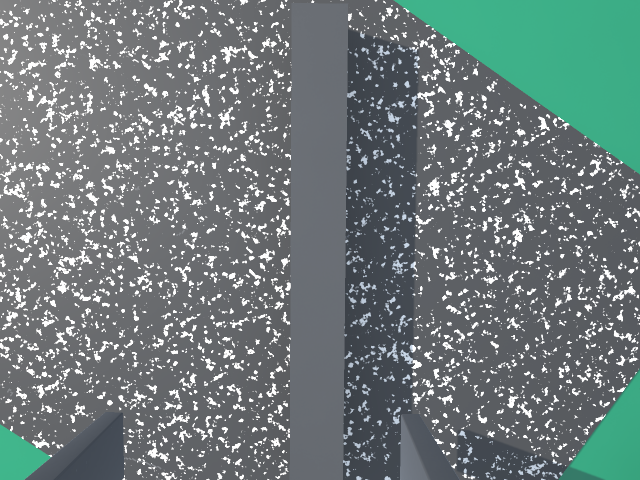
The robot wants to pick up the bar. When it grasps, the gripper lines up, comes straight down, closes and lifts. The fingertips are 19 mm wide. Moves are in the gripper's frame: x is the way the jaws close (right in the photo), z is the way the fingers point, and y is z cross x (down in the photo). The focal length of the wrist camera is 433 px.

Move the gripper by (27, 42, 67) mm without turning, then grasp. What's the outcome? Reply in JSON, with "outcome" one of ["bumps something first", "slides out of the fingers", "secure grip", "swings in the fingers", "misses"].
{"outcome": "secure grip"}

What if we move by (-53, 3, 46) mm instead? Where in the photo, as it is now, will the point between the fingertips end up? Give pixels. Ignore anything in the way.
(139, 389)
